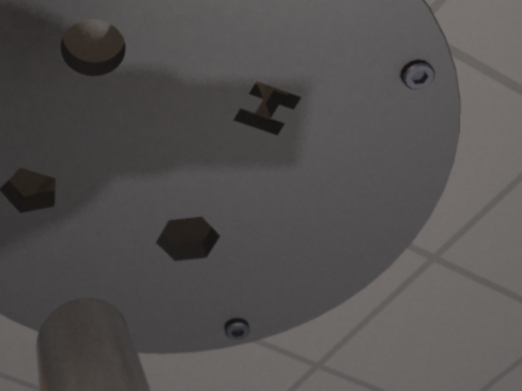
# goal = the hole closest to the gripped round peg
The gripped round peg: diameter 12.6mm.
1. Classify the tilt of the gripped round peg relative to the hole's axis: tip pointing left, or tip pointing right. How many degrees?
9° left

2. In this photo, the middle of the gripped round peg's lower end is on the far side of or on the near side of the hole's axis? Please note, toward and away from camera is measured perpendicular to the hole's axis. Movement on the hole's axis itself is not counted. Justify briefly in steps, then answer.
Tip at [83, 343], hole at [93, 48]
Gap along the axis ≈ 54.8 mm
Pushed straight in, it lands at [97, 105]
Its miss has a component of 56.3 px to the far side
Scale that way ≈ 4.14 px/mm
Offset = 56.3 / 4.14 = 13.6 mm
So: far side

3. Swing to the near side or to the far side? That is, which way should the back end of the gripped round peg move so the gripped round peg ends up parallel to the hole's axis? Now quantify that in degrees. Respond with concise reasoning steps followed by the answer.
If it were straight, the gripped round peg would be seen about 54° from end-on
It's seen about 32° from end-on
Its back end leans 54 - 32 = 22° to the near side, so its tip points to the far side
So: 22° to the far side

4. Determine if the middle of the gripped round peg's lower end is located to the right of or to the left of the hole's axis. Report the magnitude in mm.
1.6 mm right

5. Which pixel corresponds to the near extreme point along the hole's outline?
[94, 19]

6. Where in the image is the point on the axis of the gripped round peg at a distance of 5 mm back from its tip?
[88, 366]

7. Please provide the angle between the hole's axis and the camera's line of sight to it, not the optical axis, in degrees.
30

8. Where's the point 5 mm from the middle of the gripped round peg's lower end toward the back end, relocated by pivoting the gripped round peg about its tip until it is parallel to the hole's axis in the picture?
[81, 379]
